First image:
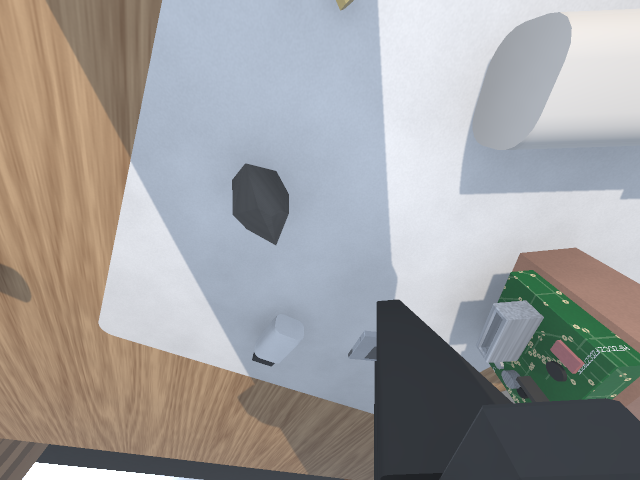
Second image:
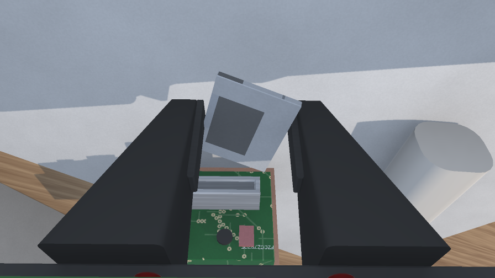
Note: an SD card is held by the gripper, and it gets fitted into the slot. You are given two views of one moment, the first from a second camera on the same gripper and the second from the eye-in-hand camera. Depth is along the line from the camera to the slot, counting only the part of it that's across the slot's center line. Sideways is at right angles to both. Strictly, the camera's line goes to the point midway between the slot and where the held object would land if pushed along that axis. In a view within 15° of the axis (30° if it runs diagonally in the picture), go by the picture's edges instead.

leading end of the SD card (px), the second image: [231, 158]
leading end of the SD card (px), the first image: [430, 353]
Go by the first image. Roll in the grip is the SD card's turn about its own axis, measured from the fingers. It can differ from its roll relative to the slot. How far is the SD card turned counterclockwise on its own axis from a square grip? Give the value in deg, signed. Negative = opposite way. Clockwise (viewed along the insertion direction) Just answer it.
-12
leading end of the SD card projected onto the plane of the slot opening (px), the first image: [507, 347]
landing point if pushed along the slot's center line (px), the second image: [233, 203]
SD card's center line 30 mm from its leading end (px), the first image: [360, 346]
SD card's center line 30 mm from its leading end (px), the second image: [258, 93]
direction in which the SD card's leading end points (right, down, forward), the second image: [-0.28, 0.62, 0.73]
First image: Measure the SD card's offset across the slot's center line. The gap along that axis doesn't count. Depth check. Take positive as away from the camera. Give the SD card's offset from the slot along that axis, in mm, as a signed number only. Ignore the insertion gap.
-8
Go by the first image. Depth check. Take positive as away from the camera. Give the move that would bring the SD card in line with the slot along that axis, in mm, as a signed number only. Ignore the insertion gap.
+8
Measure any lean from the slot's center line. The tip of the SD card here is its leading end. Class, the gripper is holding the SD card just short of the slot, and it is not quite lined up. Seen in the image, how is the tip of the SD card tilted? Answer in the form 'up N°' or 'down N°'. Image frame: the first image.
down 8°
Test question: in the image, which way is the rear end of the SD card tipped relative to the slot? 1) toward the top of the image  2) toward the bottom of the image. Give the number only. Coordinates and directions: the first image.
1
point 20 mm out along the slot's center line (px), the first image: [443, 337]
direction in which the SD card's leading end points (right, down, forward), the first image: [0.99, 0.13, 0.07]
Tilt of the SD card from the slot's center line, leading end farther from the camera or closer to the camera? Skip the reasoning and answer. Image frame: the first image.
farther
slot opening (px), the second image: [223, 184]
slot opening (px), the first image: [489, 334]
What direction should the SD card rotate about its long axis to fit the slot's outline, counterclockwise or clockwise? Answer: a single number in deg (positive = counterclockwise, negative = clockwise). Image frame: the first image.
12
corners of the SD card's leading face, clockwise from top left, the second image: [198, 144], [265, 167], [264, 172], [196, 148]
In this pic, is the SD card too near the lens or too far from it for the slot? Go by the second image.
Too near
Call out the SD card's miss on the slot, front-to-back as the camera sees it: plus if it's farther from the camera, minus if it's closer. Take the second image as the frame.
-9 mm
